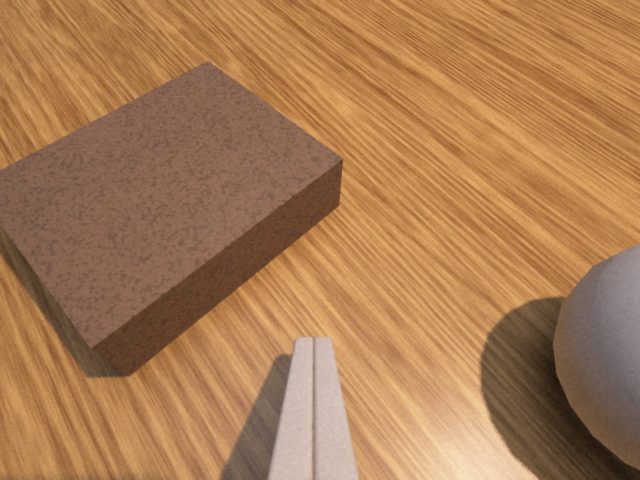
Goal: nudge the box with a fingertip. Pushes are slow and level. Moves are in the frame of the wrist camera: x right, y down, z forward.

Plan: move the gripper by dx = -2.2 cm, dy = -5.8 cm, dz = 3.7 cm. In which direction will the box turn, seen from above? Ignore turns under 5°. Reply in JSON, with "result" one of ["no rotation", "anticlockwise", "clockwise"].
{"result": "anticlockwise"}
